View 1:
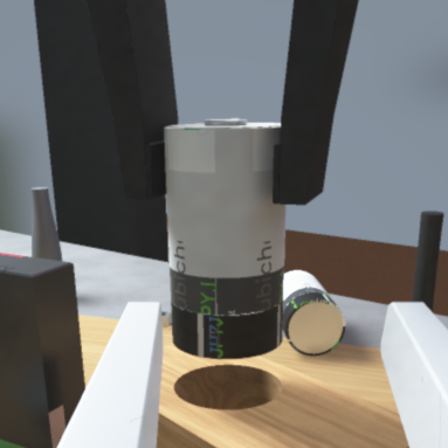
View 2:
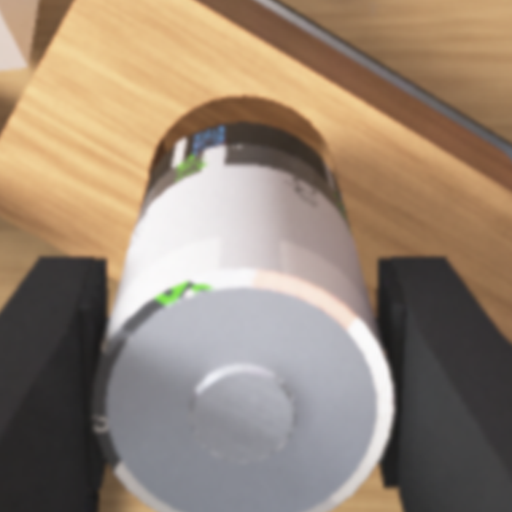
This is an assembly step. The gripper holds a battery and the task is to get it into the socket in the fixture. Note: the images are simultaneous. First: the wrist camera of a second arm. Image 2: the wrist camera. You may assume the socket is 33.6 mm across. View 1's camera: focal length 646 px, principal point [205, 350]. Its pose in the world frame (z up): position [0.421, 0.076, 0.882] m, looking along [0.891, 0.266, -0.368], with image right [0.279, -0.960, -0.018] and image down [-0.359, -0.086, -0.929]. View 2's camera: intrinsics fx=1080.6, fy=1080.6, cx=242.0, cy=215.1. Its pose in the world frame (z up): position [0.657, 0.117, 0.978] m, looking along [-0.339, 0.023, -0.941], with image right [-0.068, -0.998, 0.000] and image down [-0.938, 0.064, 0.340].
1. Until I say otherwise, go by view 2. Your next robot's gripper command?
It's lined up and straight, so slide it straight in.

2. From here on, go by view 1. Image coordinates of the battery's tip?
[227, 339]

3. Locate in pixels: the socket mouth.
[227, 385]

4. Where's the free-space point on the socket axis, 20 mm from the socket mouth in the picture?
[227, 324]

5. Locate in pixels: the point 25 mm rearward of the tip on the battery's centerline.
[226, 258]

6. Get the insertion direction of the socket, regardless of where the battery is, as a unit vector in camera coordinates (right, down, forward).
[0.02, 0.93, 0.37]

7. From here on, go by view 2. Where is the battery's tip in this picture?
[242, 219]

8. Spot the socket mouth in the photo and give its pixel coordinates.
[242, 188]

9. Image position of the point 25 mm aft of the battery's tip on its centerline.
[242, 280]

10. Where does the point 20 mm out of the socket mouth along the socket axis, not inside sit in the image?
[242, 228]

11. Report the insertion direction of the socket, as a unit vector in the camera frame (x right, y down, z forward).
[0.00, -0.34, 0.94]

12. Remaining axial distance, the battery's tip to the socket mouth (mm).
15 mm

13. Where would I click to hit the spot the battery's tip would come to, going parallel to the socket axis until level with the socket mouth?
[242, 189]

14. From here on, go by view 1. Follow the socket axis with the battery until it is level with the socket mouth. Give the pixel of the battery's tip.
[227, 385]
